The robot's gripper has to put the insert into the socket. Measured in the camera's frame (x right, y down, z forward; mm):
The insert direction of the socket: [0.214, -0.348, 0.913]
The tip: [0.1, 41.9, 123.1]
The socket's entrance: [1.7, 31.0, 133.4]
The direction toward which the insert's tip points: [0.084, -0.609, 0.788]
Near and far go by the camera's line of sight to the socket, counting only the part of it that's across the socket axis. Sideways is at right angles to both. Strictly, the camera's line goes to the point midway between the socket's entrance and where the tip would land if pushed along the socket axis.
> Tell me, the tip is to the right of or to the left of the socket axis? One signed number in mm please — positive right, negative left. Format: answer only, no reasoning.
3.1
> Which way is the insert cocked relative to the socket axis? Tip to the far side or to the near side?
Near side
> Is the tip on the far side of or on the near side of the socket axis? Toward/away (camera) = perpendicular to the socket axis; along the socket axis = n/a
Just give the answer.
Far side
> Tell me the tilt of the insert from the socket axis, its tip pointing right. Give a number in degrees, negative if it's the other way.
-11
